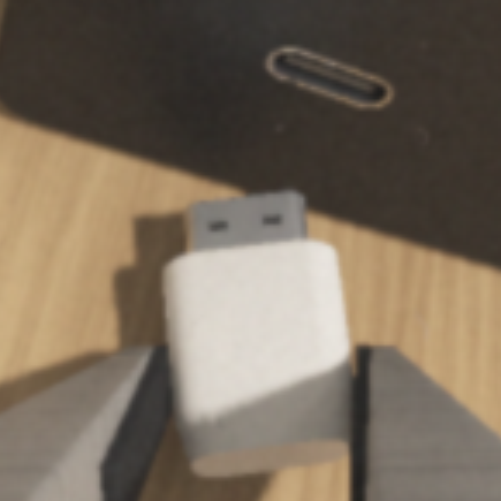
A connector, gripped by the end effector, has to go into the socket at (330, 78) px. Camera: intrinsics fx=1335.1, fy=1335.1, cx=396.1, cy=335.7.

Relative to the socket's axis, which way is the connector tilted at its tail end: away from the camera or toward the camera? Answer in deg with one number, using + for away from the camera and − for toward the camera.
4

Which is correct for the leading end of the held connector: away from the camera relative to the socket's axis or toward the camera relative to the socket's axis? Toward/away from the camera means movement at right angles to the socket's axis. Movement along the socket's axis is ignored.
Away

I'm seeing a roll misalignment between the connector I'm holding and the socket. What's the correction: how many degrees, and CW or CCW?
29° CW

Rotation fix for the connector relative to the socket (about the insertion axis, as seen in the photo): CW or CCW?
CW

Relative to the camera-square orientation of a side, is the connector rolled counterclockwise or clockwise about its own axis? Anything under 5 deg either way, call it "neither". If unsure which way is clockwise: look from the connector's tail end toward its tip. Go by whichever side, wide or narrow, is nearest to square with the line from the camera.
neither

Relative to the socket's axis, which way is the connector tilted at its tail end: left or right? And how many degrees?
Right, 8 deg

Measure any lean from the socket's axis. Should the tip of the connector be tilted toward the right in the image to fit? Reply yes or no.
yes

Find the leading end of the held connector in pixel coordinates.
(243, 204)

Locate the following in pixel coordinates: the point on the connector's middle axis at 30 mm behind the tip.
(267, 422)

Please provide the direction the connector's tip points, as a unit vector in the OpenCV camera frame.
[-0.14, -0.89, 0.43]

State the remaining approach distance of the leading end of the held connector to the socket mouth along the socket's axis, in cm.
1.17 cm

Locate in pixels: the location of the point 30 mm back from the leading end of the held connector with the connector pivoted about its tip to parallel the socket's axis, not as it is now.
(230, 415)

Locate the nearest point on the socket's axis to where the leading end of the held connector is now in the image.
(329, 152)

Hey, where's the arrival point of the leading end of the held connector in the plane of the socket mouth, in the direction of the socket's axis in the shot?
(248, 132)
